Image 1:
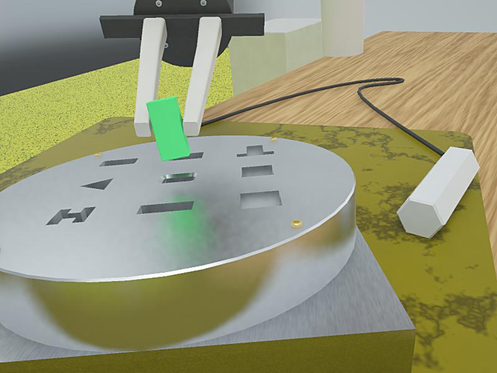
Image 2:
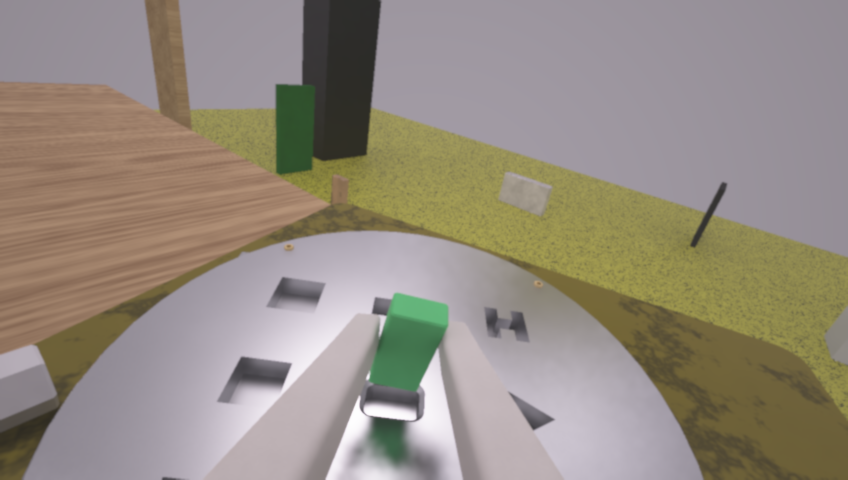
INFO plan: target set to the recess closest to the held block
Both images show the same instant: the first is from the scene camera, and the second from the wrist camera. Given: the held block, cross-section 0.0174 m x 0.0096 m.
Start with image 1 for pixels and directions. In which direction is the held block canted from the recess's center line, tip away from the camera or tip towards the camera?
towards

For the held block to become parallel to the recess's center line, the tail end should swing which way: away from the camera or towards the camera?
towards

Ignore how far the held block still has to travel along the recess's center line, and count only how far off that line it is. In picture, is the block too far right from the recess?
Yes

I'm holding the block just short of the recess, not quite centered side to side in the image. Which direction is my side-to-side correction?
Leftward.

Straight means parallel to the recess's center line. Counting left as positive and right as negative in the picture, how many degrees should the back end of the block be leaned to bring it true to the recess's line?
-6°

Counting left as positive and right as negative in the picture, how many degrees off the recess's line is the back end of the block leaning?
6°
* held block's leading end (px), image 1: (176,157)
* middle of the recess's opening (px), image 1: (177,177)
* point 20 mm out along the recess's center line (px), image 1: (173,146)
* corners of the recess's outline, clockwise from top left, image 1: (163,175), (195,173), (193,179), (160,182)
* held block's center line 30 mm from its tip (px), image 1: (163,109)
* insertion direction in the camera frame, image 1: [0.09, 0.93, 0.35]
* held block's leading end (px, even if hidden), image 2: (394,375)
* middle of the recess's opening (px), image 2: (392,398)
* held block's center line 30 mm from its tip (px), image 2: (416,321)
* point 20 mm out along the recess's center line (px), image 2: (399,363)
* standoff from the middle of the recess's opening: 13.3 mm
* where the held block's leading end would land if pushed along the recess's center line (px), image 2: (390,398)
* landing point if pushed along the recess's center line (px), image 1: (179,177)
